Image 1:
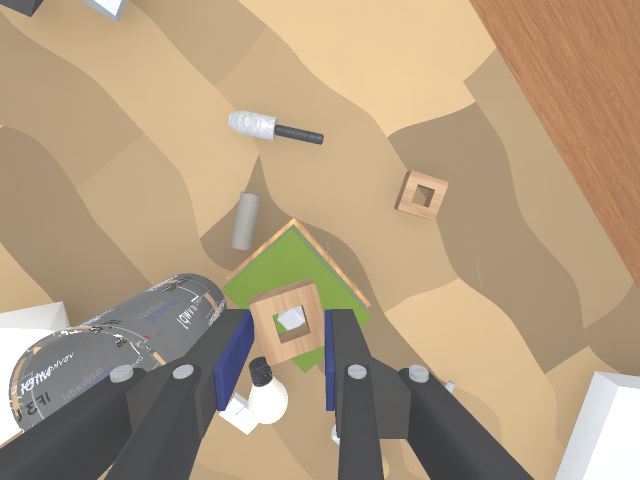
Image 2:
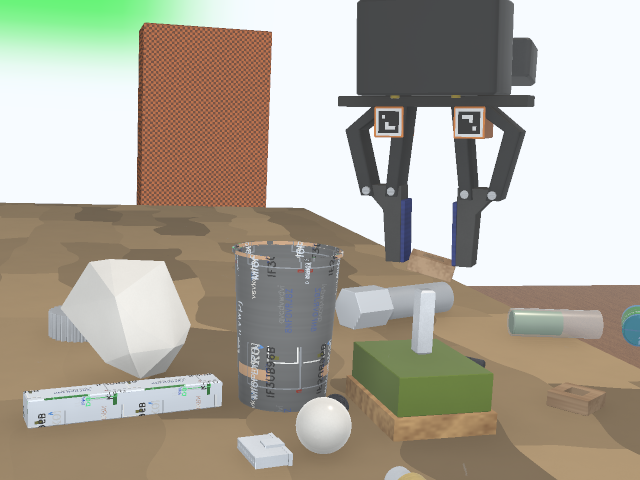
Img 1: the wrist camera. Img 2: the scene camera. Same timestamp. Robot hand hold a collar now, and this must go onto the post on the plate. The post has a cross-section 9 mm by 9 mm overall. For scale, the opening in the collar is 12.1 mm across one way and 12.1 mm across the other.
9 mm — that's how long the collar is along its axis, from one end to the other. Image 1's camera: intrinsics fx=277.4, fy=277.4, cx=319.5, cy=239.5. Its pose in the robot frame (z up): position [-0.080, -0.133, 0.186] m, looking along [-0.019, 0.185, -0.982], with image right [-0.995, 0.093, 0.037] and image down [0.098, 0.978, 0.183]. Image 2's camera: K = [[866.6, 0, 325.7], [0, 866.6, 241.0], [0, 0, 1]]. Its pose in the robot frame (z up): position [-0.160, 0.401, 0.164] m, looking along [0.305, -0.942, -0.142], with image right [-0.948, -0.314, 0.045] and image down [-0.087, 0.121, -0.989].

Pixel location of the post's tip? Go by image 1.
(291, 321)
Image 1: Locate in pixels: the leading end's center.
(288, 315)
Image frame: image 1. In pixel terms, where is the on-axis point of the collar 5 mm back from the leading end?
(290, 320)
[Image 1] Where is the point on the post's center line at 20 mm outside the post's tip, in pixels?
(287, 346)
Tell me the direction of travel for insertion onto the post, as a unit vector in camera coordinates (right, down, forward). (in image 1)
[-0.04, -0.18, 0.98]
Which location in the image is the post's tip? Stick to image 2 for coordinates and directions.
(425, 289)
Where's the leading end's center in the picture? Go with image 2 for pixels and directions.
(429, 272)
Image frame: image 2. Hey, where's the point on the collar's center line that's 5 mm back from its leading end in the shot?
(431, 264)
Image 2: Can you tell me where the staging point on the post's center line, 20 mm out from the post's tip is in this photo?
(427, 254)
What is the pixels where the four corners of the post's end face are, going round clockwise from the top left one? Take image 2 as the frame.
(417, 288), (428, 288), (432, 290), (422, 290)
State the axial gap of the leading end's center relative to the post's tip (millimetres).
8.6
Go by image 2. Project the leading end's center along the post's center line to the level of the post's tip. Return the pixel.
(428, 287)
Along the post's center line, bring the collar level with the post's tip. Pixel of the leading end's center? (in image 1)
(290, 307)
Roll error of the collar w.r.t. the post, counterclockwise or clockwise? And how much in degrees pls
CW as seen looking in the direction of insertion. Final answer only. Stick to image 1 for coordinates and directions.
27° clockwise
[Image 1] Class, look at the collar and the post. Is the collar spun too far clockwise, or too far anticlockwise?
clockwise
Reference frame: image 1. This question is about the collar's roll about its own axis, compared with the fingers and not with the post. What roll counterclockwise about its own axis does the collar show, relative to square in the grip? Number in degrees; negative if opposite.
15
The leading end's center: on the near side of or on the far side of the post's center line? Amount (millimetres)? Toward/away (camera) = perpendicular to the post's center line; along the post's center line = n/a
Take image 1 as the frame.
7.0 mm to the near side
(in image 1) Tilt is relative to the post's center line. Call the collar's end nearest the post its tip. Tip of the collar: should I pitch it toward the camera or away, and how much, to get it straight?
Toward, 6°
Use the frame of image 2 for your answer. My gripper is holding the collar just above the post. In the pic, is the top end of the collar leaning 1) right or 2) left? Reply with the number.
1
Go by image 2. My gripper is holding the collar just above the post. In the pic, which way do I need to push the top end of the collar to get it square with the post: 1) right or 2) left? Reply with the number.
2
